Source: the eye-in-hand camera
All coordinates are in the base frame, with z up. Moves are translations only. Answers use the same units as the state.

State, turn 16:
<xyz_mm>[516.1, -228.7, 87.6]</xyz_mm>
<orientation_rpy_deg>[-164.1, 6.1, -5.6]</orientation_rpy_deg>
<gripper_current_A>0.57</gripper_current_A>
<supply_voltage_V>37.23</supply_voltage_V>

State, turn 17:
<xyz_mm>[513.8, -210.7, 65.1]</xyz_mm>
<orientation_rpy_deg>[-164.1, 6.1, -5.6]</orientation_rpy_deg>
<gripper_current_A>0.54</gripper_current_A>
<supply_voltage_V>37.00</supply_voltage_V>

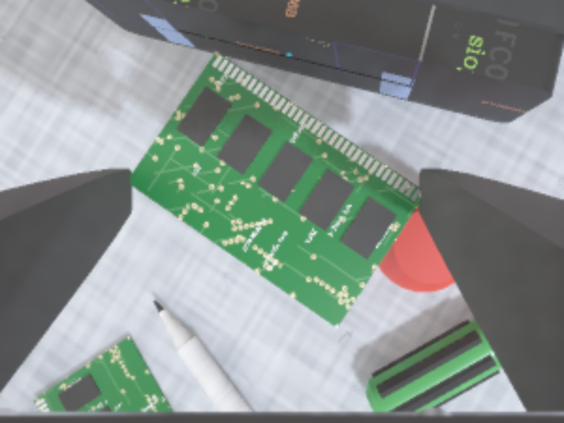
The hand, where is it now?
[513.8, -210.7, 65.1]

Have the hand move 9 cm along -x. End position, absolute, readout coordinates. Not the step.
[423.8, -210.7, 65.1]
